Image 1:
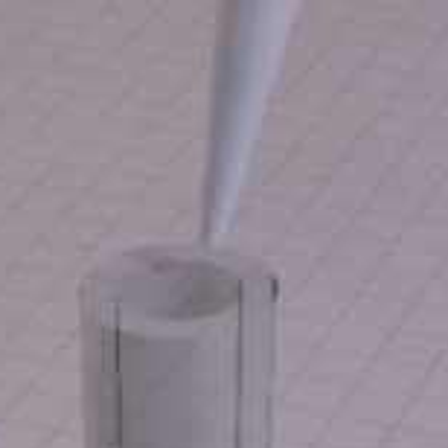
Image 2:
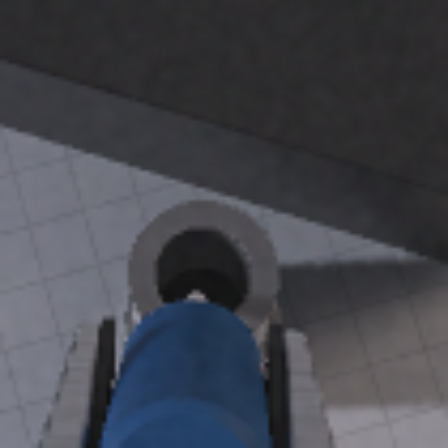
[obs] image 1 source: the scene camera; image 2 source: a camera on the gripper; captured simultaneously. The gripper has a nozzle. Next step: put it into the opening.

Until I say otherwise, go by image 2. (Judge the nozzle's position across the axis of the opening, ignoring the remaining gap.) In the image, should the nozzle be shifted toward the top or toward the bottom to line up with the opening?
Toward the top
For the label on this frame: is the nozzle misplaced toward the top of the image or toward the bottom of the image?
Bottom
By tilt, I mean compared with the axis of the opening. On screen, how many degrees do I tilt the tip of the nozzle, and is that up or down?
16°, down
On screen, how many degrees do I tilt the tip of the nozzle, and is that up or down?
16°, down
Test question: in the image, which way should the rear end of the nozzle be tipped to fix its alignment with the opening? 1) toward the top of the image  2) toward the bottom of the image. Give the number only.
1
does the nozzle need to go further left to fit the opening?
no
